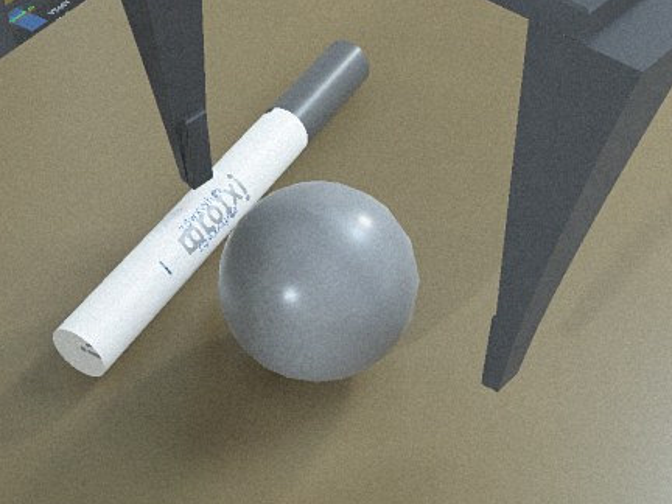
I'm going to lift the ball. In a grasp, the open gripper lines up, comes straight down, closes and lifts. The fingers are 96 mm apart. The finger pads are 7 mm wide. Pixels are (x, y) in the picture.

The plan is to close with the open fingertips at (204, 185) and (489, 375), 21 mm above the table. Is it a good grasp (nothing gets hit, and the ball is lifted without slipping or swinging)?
Yes
